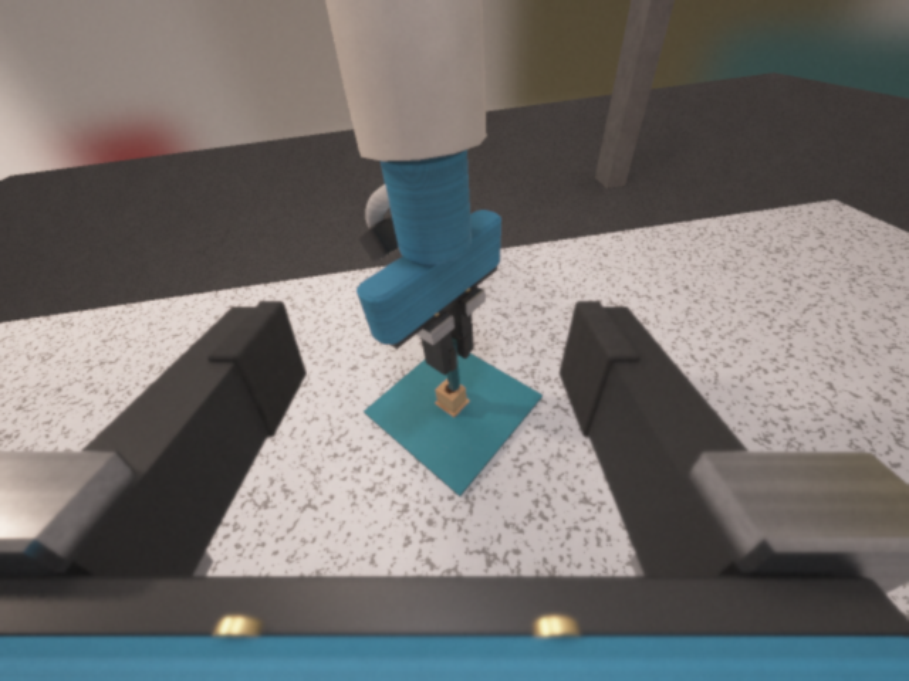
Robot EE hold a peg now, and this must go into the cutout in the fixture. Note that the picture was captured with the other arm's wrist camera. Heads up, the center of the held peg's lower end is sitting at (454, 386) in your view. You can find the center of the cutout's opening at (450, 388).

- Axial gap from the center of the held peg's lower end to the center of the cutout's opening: 5.6 mm
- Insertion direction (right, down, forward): [0.09, 0.69, 0.71]
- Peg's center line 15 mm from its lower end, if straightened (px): (453, 376)

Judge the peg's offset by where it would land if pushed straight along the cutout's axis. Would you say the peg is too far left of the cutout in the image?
No

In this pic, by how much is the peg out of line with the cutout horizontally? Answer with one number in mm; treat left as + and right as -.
-4.4 mm
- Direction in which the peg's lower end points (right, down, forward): [0.07, 0.70, 0.71]

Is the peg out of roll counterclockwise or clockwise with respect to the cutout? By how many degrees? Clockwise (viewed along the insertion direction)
Can't tell exactly from this view: somewhere between 23° clockwise and 11° counterclockwise. I'd look again from closer, or from another side.

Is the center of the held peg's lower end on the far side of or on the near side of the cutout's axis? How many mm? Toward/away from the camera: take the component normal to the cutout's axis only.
2.0 mm to the near side
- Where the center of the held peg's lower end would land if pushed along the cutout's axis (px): (455, 389)
